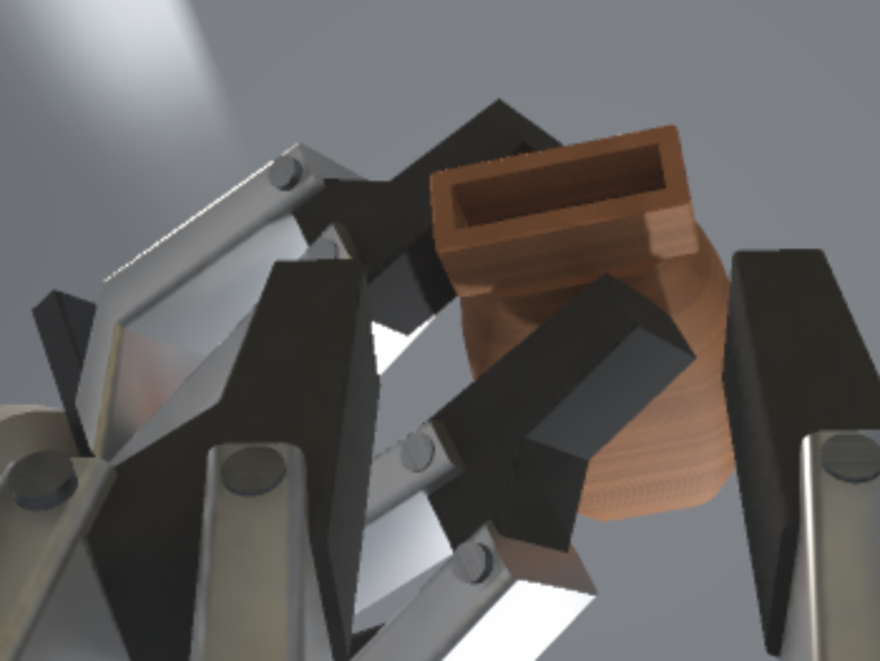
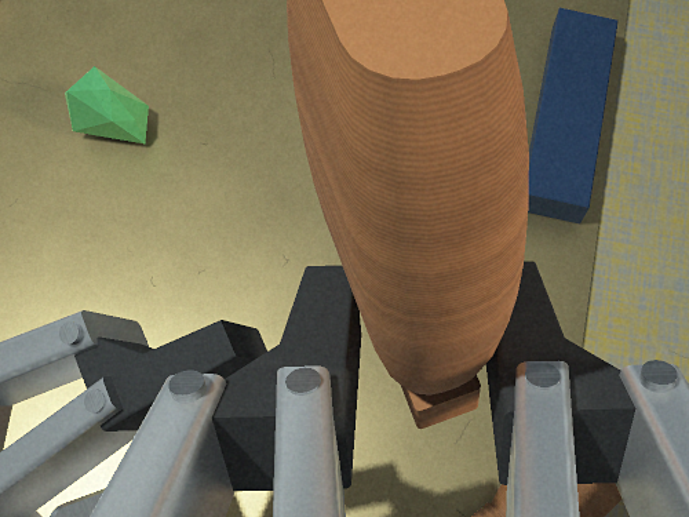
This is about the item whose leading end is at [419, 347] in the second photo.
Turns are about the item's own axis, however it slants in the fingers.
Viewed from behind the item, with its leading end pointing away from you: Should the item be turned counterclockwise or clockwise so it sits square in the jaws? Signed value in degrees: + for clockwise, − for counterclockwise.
19

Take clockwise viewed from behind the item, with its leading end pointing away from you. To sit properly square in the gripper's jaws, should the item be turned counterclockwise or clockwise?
Clockwise

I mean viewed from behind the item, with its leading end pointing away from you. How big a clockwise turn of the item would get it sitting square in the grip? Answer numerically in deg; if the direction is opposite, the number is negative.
19

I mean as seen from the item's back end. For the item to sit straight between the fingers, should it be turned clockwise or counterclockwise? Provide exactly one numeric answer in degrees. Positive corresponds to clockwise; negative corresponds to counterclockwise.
19
